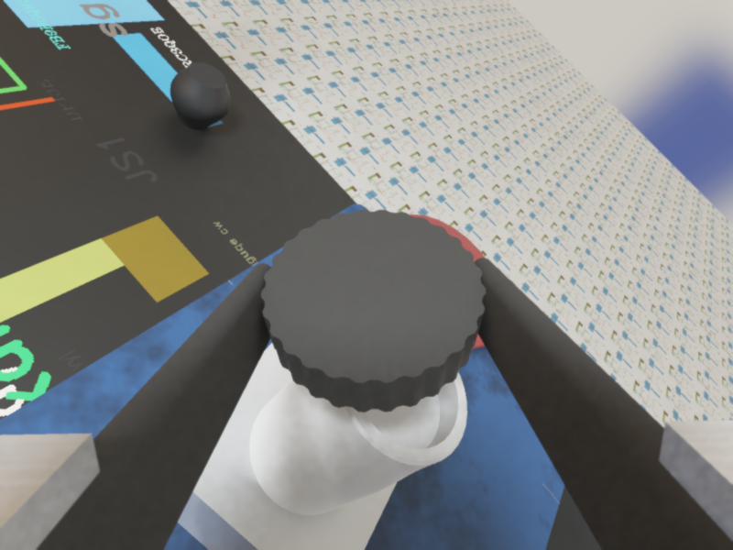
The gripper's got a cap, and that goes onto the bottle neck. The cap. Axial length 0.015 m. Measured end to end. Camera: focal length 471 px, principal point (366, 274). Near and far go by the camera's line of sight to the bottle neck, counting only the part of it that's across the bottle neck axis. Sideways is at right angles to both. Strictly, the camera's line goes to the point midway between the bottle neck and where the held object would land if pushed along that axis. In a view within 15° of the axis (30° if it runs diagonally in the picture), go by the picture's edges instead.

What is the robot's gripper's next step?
Swing the cap's rear end 24 degrees down in the image and 21 degrees away from the camera, pivoting on its leading end. Move the cap 22.1 mm down in the image and 14.3 mm away from the camera. Then slide it straight on.
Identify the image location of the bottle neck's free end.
(407, 383)
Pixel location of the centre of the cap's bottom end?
(373, 316)
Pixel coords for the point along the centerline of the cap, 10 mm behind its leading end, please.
(373, 294)
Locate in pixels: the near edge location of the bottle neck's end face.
(360, 424)
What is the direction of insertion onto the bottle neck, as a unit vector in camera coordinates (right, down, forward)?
[-0.50, 0.52, 0.69]
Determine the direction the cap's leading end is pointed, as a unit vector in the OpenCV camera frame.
[0.03, 0.66, 0.75]
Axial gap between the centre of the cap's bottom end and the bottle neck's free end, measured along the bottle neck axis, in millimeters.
21.5 mm
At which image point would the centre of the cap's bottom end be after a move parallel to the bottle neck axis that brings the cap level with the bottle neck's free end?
(338, 348)
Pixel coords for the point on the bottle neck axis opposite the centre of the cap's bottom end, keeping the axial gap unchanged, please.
(448, 357)
